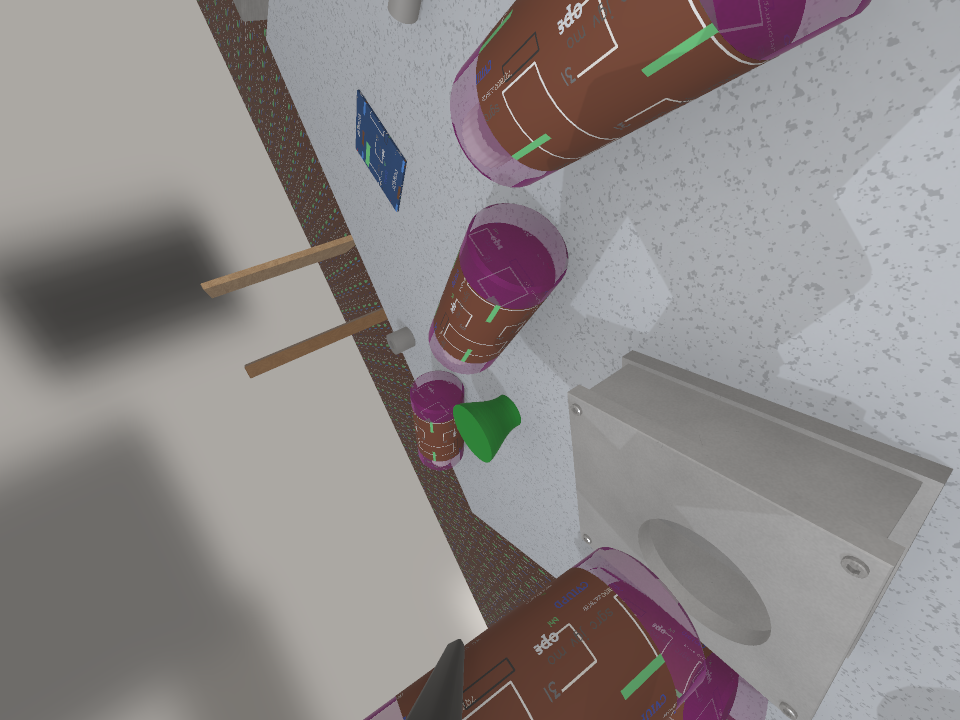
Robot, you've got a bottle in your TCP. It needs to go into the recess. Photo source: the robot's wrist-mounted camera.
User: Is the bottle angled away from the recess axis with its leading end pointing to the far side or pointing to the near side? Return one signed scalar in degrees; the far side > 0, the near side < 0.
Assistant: 3

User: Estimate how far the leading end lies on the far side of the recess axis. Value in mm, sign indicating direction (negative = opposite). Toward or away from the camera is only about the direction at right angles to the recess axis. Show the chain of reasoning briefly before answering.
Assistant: Leading end at (645, 608), recess at (696, 579)
Gap along the axis ≈ 23.4 mm
Pushed straight in, it lands at (685, 565)
Its miss has a component of 2.9 px to the near side
Scale that way ≈ 1.36 px/mm
Offset = 2.9 / 1.36 = 2.1 mm
Answer: -2.1

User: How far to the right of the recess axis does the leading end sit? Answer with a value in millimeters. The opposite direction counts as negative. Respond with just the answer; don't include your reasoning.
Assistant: -5.0
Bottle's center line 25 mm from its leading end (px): (591, 655)
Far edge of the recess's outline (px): (675, 600)
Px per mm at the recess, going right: 3.4
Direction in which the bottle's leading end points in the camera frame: [0.84, -0.34, 0.42]
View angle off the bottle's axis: 64°
